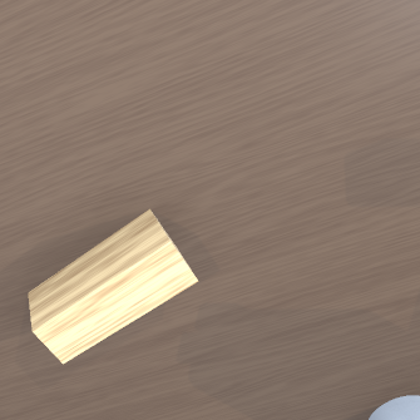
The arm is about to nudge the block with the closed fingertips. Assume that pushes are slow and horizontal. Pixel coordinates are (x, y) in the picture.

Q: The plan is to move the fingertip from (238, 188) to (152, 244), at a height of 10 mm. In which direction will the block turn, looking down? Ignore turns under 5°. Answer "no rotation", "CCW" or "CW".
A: no rotation
